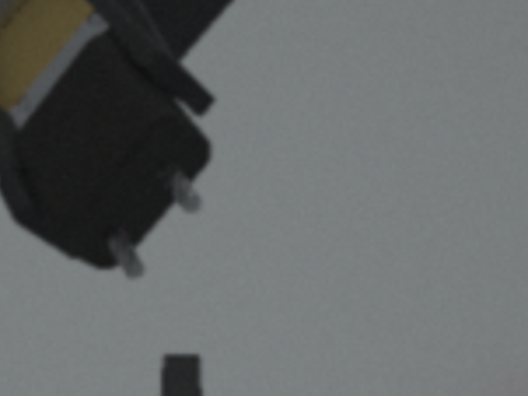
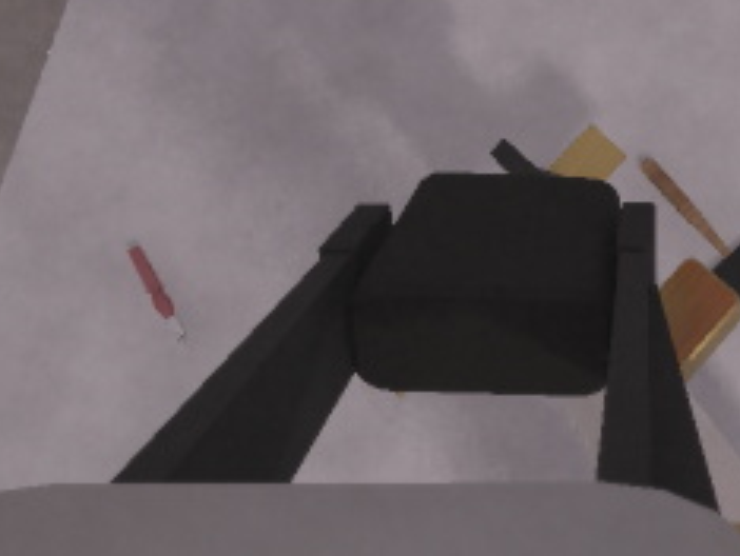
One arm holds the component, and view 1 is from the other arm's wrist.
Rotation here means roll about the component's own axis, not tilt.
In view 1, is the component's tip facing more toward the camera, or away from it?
Toward
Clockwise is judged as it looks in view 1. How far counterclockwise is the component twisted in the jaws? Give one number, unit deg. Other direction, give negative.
4
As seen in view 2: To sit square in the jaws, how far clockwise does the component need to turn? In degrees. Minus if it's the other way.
-4
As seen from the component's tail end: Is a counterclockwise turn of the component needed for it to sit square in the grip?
Yes
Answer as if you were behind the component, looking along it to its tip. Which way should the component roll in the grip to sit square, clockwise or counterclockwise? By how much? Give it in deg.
4° counterclockwise
